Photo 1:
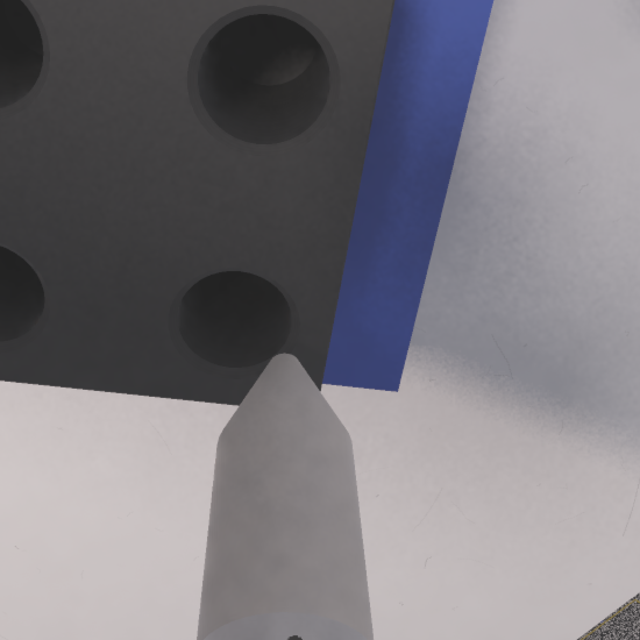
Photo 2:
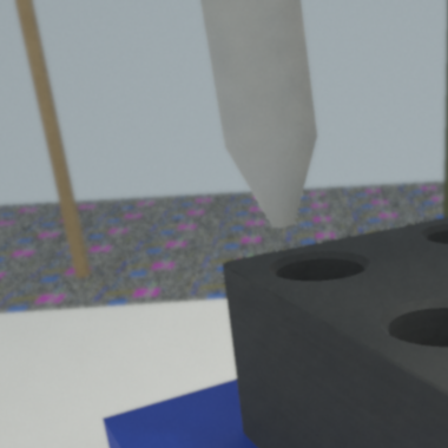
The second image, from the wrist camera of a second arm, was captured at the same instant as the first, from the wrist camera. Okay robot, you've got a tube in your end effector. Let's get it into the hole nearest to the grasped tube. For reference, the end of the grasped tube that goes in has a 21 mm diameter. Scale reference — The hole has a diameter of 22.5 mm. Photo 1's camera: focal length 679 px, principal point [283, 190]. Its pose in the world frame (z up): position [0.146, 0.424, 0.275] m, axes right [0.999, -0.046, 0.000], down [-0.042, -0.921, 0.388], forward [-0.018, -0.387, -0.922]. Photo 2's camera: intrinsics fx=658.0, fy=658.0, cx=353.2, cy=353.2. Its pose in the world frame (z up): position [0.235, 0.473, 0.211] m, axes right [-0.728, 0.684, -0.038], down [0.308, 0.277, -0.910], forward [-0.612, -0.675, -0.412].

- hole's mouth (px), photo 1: [234, 325]
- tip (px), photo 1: [284, 364]
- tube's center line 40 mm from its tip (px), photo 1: [285, 587]
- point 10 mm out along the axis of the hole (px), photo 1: [230, 357]
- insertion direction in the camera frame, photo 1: [0.00, -0.39, 0.92]
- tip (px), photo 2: [283, 225]
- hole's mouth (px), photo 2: [319, 265]
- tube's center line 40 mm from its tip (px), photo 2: [256, 39]
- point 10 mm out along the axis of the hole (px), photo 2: [317, 225]
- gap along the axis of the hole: 12 mm
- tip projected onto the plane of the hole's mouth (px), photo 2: [287, 273]
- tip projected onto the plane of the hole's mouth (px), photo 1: [284, 326]

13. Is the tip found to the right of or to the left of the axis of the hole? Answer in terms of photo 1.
right

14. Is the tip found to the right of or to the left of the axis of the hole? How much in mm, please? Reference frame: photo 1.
right, 10 mm

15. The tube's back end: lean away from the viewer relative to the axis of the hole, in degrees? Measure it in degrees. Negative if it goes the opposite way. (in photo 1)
6

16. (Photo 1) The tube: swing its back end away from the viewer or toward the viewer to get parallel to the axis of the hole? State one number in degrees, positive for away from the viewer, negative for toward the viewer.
-6

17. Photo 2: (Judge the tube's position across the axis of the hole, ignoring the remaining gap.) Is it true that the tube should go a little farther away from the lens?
Yes

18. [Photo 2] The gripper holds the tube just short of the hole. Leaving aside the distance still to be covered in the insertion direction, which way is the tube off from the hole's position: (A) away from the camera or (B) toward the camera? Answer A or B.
B

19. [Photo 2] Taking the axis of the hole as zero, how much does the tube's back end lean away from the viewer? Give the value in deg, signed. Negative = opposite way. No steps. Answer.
5

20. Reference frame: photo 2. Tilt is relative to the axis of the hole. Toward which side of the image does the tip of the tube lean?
Right

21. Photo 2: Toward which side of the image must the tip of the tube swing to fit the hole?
Left
